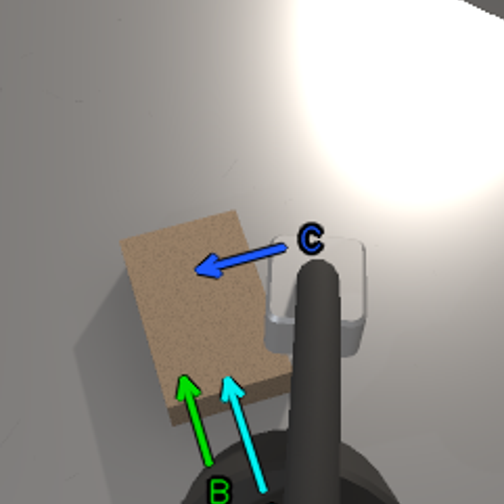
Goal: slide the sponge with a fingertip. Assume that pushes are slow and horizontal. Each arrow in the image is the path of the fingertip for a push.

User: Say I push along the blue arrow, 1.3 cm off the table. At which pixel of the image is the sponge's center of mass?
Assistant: [204, 315]

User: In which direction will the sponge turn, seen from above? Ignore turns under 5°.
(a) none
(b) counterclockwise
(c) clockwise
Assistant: b
